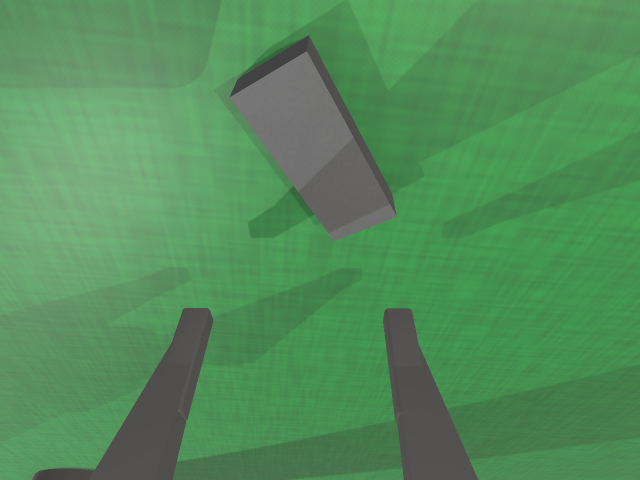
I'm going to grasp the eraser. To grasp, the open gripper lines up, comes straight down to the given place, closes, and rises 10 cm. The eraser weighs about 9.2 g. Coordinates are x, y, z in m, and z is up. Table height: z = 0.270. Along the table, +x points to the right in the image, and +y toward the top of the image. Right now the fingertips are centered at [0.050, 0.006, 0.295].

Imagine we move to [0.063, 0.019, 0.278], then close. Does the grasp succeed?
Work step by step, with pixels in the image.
Open fingertips: [254, 248] and [421, 248]
Their height above the table: 0.008 m
Way in: clear.
Between the pads: nothing. They close 0.004 m to the side of it.
Answer: No.
